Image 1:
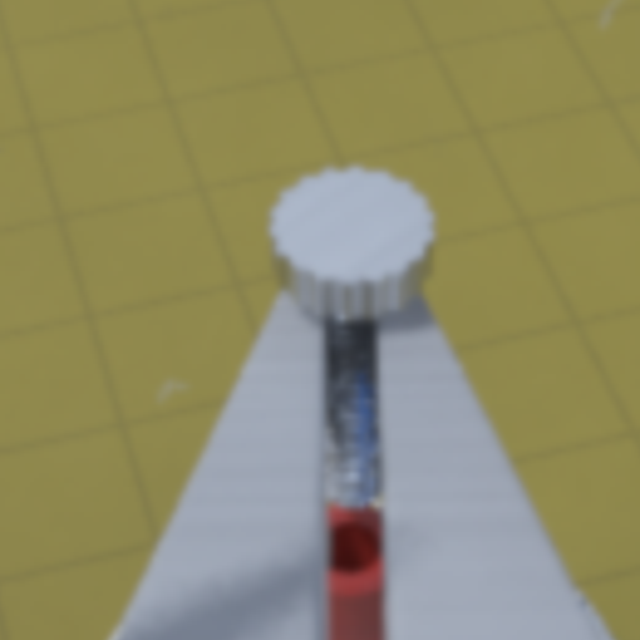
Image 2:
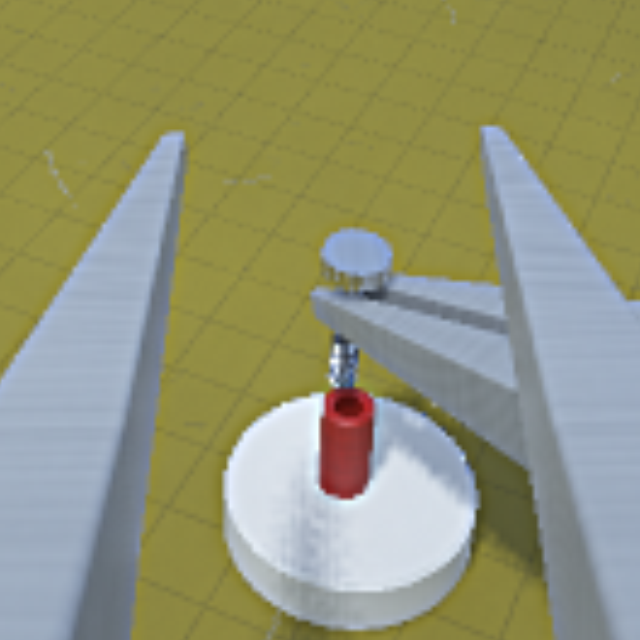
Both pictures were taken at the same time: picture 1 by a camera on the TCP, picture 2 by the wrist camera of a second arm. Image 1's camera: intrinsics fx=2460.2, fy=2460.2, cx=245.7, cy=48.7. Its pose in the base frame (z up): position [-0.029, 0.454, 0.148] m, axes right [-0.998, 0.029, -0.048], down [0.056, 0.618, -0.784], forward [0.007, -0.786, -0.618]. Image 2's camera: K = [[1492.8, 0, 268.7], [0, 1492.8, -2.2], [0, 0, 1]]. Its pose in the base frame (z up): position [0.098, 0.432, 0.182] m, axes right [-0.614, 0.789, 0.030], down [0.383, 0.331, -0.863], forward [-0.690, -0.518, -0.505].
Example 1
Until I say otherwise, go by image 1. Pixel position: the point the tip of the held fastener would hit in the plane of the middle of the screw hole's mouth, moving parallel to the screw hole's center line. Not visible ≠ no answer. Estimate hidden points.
(352, 522)
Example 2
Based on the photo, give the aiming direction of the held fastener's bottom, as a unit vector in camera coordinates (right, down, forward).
[0.03, 0.77, 0.64]
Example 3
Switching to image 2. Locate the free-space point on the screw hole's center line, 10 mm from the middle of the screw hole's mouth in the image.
(353, 351)
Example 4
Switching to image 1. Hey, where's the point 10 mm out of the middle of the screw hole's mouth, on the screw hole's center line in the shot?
(346, 436)
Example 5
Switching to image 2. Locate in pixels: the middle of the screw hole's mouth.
(349, 403)
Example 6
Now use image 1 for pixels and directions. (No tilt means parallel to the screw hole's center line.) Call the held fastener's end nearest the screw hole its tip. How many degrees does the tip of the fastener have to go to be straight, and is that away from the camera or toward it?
2°, toward the camera
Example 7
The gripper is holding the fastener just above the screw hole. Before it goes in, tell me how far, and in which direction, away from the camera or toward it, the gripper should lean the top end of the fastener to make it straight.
2 degrees, away from the camera
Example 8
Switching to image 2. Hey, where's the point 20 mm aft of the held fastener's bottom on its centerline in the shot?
(355, 271)
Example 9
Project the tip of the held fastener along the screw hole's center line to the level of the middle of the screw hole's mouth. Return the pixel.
(340, 397)
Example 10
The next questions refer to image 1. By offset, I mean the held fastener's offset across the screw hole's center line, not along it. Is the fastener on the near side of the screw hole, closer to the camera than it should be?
No
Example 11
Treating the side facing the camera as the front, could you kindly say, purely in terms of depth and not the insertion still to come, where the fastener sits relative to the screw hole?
Behind it
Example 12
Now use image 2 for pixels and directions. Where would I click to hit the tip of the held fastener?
(341, 379)
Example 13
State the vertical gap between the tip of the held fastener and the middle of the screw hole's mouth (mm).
3.4 mm
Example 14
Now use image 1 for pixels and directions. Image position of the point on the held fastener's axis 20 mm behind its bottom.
(351, 265)
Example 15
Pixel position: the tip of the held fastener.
(351, 487)
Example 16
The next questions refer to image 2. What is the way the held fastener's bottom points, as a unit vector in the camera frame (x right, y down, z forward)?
[-0.06, 0.86, 0.50]
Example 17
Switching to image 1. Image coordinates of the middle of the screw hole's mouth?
(349, 543)
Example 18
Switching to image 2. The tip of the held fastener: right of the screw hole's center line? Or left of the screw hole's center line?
Left
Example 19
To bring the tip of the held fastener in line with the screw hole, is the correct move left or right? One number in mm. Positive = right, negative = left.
1.3
